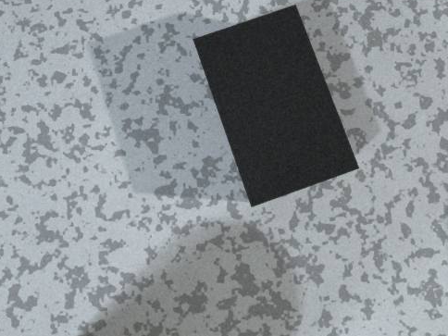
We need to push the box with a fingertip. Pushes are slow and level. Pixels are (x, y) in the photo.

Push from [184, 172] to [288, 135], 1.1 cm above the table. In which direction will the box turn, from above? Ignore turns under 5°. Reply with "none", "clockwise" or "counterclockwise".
counterclockwise
